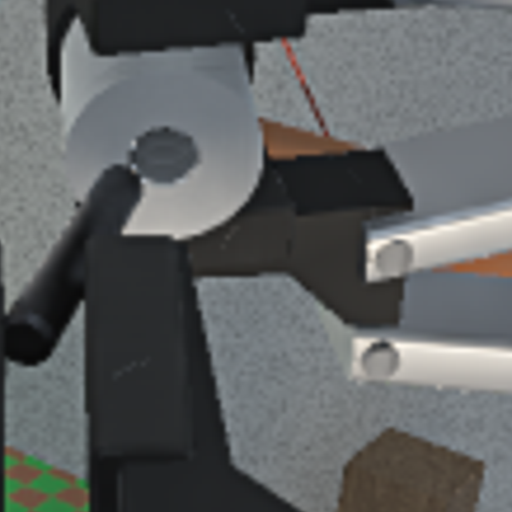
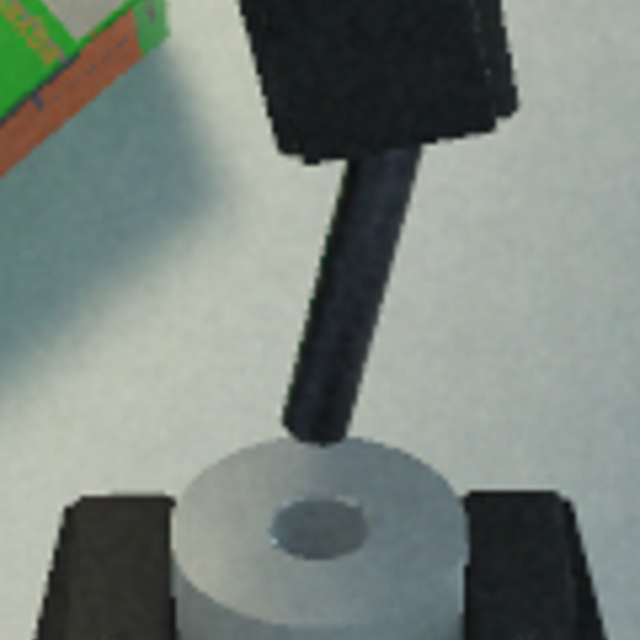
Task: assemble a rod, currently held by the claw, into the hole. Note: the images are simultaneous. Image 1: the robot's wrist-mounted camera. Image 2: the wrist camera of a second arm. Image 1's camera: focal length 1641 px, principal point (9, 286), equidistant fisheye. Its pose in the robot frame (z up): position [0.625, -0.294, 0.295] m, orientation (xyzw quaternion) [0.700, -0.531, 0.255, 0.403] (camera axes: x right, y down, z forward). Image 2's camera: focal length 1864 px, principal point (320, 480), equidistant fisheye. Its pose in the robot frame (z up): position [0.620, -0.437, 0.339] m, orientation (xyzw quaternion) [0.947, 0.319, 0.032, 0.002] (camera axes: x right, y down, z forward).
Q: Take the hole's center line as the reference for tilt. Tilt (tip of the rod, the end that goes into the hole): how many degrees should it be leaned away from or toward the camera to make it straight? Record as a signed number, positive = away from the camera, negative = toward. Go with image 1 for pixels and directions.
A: -16°
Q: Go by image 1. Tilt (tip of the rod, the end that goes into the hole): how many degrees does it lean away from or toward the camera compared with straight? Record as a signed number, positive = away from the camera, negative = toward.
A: 16°
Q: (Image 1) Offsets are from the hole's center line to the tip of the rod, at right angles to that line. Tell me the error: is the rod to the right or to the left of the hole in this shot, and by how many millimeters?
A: To the left, 4.5 millimeters
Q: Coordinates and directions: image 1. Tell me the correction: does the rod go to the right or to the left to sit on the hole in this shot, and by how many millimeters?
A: To the right, 4.5 millimeters
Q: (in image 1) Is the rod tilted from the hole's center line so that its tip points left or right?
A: Right
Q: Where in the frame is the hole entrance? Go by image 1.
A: (164, 158)
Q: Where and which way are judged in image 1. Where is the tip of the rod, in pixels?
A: (121, 185)
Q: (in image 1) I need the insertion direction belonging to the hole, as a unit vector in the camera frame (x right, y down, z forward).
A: [0.01, -0.60, 0.80]
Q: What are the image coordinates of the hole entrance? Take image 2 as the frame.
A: (318, 524)
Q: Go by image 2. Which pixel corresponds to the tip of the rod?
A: (311, 435)
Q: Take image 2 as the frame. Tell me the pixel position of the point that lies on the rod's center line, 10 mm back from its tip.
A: (347, 299)
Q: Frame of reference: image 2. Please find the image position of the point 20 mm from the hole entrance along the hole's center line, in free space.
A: (315, 273)
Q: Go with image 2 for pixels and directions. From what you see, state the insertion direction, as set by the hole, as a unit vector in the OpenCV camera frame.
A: [0.01, 0.78, 0.63]
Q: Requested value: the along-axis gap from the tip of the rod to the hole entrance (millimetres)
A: 4.2
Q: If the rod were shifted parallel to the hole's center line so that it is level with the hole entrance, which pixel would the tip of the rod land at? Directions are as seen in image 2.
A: (312, 483)
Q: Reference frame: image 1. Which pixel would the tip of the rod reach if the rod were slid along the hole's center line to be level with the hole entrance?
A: (119, 162)
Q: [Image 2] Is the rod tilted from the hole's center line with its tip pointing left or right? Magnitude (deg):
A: 14° left
